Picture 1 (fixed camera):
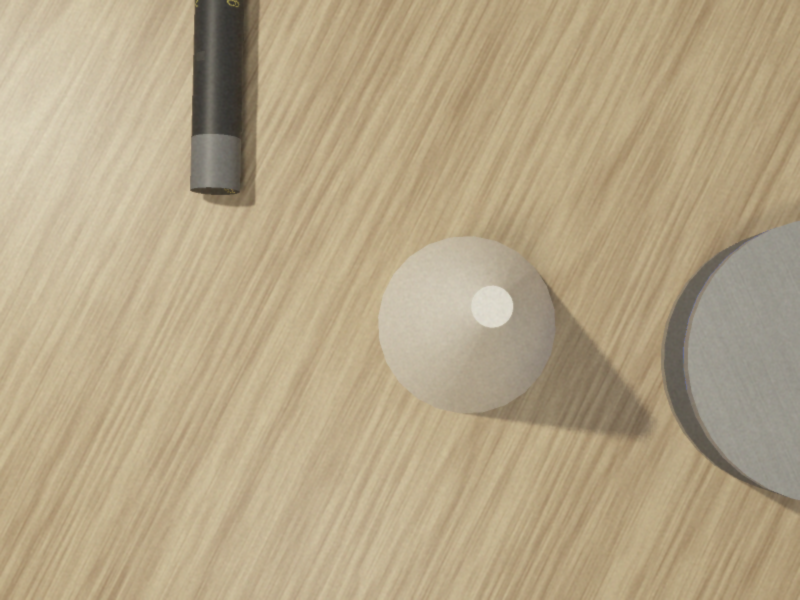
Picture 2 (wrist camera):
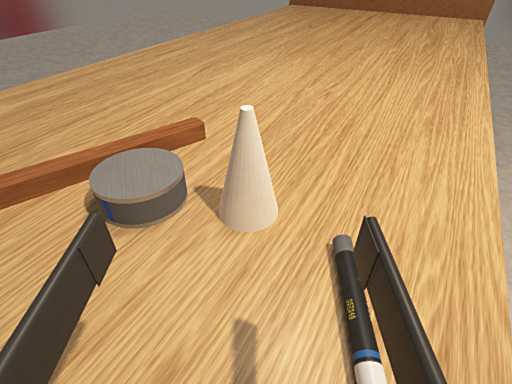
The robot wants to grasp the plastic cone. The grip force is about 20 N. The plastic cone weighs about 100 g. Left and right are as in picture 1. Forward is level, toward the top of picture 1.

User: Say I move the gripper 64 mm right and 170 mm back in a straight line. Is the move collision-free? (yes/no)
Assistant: no
